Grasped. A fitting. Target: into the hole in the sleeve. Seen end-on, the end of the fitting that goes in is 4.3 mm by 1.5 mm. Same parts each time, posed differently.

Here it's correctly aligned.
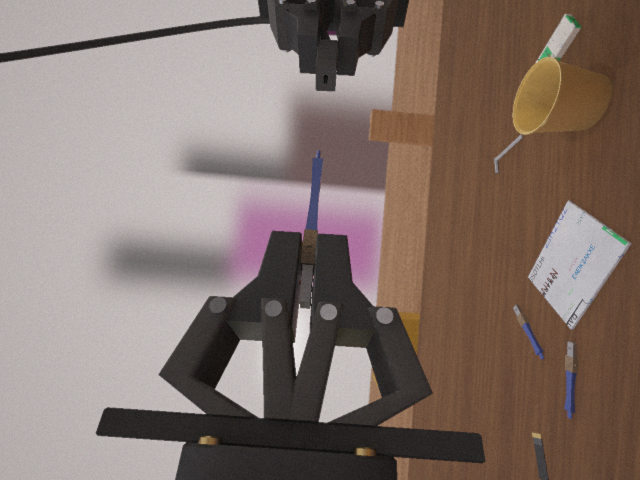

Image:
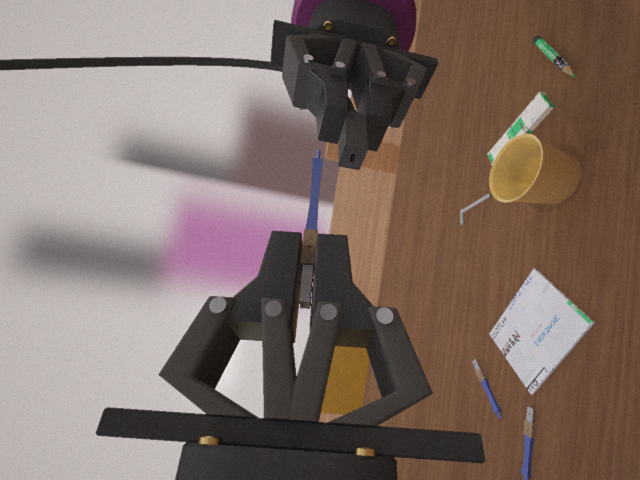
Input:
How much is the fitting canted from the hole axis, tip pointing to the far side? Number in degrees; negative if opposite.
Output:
-2.0

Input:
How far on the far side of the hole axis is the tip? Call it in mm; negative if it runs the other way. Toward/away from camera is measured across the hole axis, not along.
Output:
-6.4

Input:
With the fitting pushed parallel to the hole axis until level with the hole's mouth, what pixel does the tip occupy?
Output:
(319, 145)

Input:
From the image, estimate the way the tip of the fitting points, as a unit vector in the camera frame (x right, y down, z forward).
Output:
[0.06, -0.86, 0.51]

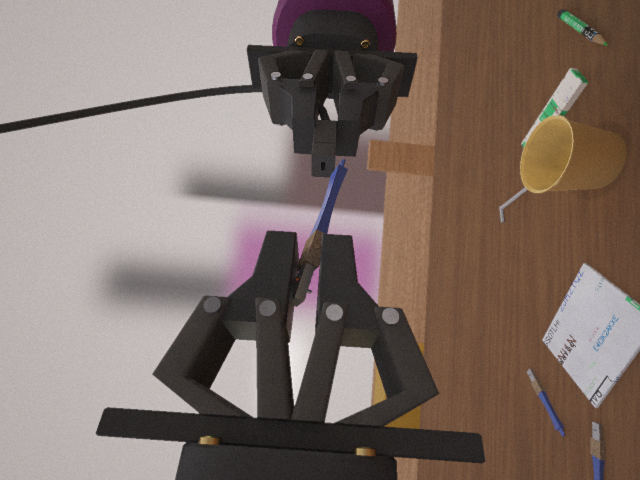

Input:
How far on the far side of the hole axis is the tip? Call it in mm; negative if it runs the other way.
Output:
-3.8

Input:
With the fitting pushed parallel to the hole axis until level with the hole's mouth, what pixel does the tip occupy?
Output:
(342, 160)

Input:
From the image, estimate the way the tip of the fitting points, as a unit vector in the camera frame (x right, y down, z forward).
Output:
[0.26, -0.79, 0.55]

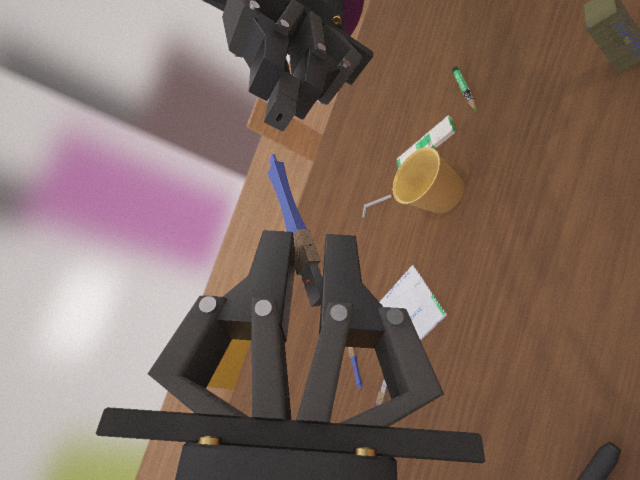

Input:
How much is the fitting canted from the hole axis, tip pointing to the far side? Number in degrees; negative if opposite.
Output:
5.8

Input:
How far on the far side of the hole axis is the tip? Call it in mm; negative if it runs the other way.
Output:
0.0

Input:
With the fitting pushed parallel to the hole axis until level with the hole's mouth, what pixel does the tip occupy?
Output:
(279, 117)

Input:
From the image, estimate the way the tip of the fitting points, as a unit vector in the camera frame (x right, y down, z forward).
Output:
[-0.30, -0.82, 0.49]

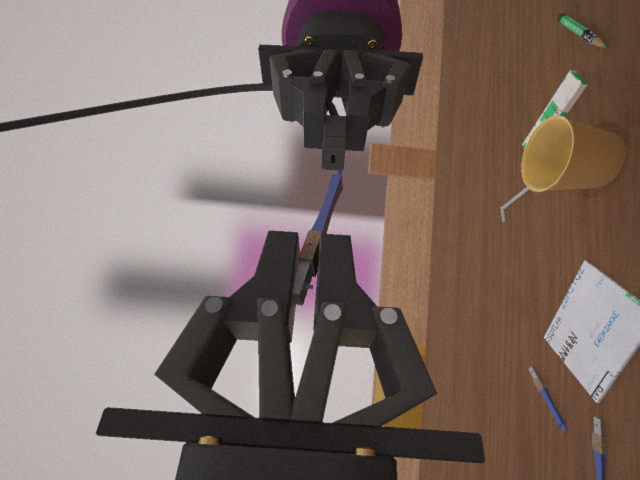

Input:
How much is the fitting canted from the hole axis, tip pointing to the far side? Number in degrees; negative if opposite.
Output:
6.8

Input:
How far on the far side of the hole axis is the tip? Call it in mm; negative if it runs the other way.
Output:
-0.1

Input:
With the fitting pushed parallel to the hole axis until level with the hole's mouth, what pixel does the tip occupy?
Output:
(340, 159)

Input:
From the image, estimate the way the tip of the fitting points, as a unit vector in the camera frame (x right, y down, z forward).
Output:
[0.24, -0.72, 0.65]

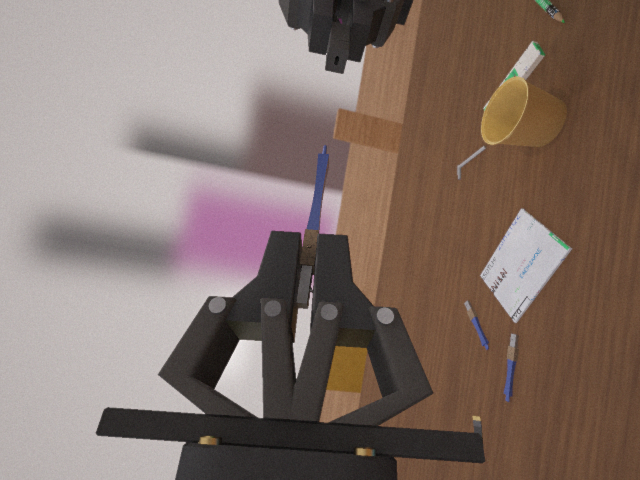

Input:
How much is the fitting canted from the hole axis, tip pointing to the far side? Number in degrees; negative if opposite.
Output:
-4.1

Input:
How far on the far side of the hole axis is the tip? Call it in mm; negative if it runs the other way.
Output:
-2.4

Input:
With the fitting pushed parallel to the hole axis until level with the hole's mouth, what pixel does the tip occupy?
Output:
(332, 55)

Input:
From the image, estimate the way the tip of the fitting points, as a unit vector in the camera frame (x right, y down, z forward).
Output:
[0.12, -0.89, 0.45]

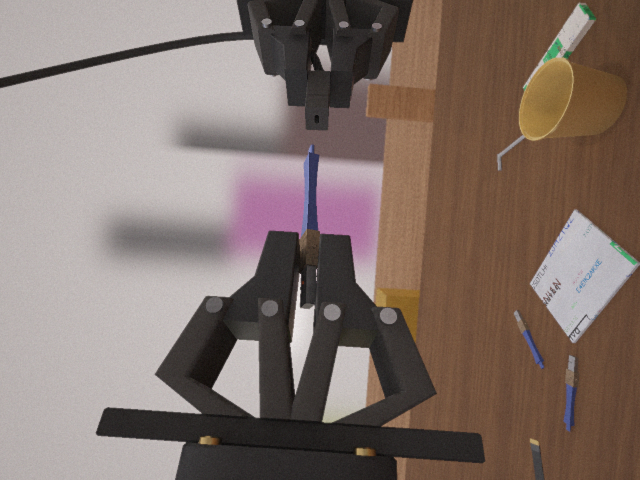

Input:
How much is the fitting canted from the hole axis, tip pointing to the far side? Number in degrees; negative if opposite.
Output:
0.3

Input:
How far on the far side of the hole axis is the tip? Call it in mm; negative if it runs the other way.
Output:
-2.6

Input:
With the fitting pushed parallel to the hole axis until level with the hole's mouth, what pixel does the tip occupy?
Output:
(314, 114)

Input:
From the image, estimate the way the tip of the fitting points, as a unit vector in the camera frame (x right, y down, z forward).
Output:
[0.01, -0.89, 0.45]

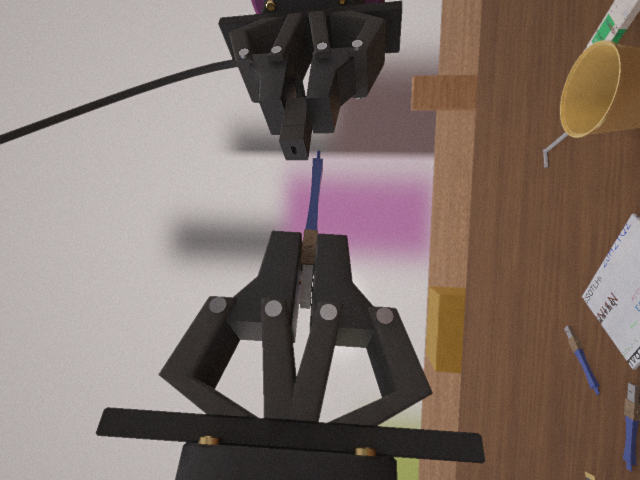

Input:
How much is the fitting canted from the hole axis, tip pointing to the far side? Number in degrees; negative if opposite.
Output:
5.5

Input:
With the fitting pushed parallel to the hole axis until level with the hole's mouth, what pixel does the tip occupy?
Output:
(319, 152)

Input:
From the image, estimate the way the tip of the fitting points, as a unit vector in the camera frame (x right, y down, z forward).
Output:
[0.06, -0.86, 0.51]
